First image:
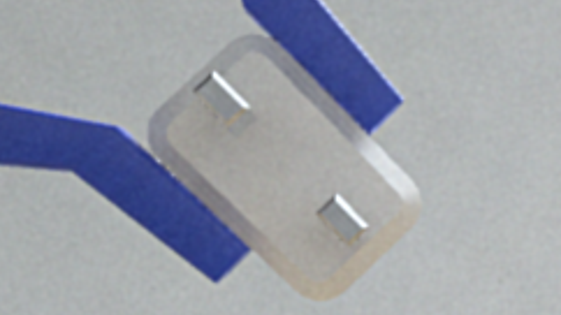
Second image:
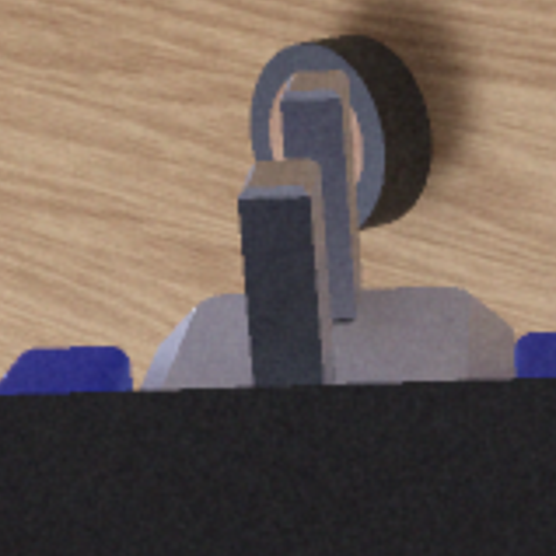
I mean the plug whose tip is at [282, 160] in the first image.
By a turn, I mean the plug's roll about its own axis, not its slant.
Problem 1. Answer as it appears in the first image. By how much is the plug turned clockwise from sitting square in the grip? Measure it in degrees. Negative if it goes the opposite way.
1
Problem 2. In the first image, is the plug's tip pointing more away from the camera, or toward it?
Toward
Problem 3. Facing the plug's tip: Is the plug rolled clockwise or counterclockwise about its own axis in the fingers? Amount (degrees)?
Clockwise, 1°
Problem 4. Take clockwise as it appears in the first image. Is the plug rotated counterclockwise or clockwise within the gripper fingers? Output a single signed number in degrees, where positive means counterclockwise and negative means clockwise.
-1
